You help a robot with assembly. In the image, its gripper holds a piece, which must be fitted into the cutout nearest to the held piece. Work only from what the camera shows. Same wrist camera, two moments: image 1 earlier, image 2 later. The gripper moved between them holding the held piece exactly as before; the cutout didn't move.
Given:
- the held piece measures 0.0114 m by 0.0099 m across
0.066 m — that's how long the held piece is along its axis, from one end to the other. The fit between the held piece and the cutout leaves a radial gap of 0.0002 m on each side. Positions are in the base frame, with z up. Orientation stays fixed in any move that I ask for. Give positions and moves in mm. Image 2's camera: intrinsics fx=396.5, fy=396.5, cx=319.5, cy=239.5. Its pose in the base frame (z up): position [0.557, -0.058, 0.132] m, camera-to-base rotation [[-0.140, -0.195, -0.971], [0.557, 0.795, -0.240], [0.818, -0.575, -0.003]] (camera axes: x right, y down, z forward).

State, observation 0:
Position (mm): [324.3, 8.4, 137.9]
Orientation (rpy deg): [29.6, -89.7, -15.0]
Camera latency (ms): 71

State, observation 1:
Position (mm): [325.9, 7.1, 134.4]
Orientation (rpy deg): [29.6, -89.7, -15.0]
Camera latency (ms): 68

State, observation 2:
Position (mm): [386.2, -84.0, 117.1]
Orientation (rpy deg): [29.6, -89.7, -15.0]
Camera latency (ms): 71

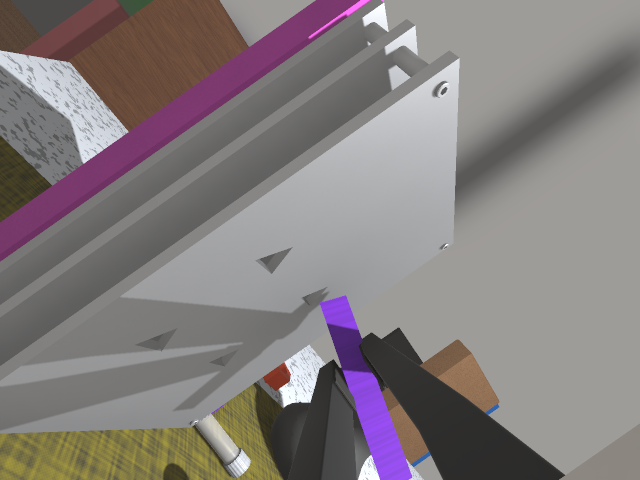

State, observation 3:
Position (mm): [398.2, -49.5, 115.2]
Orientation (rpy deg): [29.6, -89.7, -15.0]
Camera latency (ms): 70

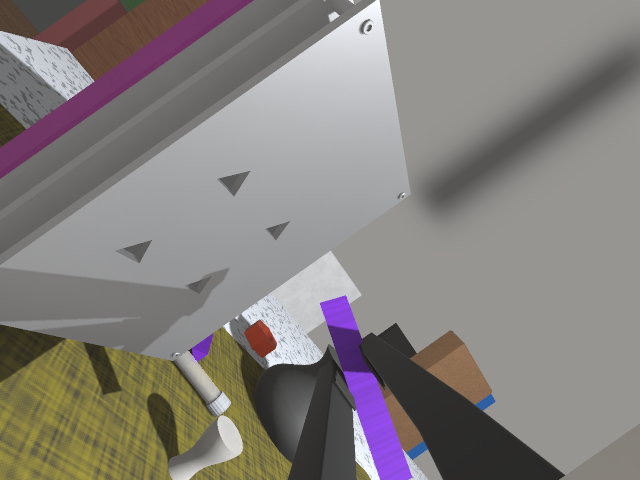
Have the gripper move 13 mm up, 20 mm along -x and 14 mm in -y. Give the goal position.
[378.2, -63.5, 128.2]
